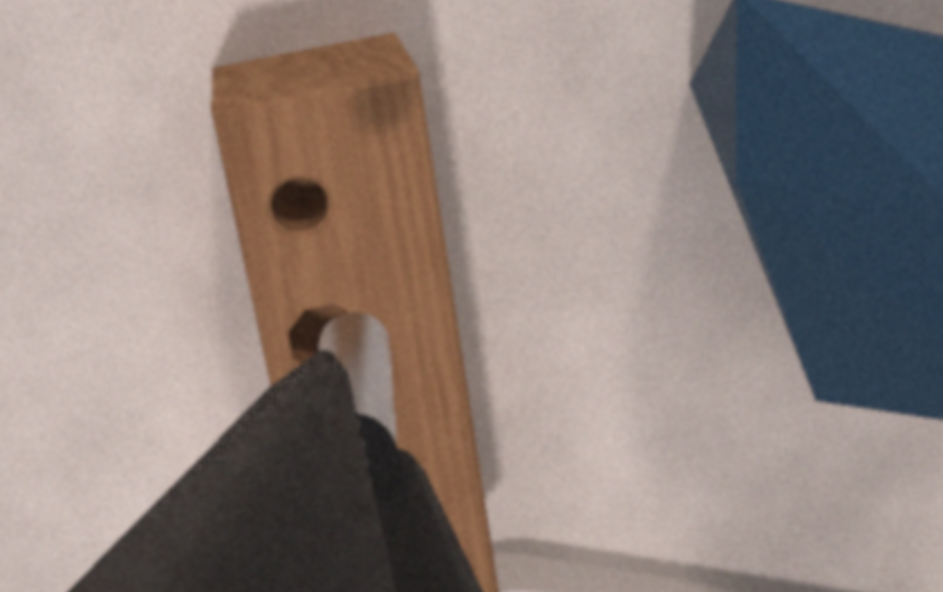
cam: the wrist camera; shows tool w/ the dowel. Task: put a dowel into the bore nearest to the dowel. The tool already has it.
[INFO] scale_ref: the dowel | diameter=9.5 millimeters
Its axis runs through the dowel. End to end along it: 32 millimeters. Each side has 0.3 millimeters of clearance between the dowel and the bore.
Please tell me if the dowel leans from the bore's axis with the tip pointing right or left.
right
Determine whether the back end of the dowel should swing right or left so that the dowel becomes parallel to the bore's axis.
right
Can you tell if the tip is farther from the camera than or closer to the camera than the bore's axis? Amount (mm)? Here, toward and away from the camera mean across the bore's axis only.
farther, 2.0 mm
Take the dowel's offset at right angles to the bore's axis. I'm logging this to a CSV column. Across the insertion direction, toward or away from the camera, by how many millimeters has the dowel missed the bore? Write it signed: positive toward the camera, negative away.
-2.0
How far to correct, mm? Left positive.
3.9 mm
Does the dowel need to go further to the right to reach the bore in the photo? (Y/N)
N
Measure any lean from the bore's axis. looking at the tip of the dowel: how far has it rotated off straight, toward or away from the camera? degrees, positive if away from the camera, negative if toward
+10°
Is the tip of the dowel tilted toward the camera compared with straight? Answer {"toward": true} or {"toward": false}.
{"toward": false}
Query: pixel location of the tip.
(354, 346)
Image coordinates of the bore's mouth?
(300, 207)
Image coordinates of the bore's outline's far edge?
(305, 233)
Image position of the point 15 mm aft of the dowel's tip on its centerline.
(354, 391)
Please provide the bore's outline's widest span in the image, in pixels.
58 px
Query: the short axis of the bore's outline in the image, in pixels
53 px
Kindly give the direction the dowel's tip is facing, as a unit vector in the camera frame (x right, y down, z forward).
[0.03, -0.14, 0.99]
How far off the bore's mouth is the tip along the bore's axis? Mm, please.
45.2 mm
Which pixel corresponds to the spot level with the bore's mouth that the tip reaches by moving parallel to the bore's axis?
(324, 213)
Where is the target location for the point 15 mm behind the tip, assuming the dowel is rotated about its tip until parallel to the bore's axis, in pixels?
(369, 408)
